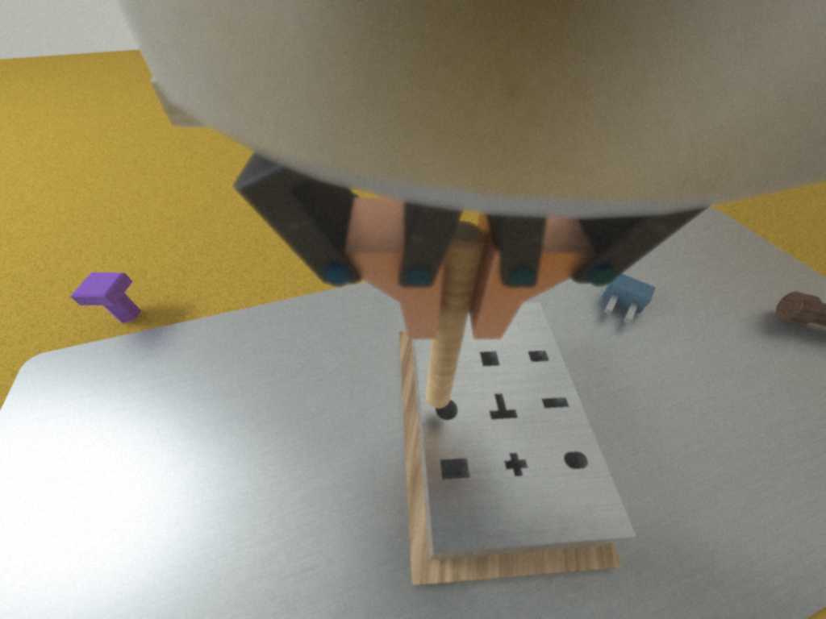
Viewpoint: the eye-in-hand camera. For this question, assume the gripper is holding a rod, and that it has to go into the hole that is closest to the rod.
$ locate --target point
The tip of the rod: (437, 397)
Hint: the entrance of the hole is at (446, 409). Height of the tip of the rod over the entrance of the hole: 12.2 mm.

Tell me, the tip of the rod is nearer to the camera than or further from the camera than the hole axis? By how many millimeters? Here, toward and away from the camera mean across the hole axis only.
1.8 mm nearer
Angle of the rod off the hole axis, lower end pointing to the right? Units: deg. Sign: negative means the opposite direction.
0
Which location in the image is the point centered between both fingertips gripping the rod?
(451, 310)
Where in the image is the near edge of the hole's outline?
(444, 419)
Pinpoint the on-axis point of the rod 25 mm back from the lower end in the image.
(443, 364)
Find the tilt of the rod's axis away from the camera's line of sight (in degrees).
26
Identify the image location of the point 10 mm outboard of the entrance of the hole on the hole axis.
(448, 398)
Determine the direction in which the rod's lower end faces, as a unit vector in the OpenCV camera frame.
[-0.01, 0.64, 0.76]
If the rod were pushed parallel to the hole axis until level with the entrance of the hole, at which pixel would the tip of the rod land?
(435, 411)
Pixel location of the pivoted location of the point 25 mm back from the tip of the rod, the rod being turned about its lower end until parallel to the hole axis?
(443, 364)
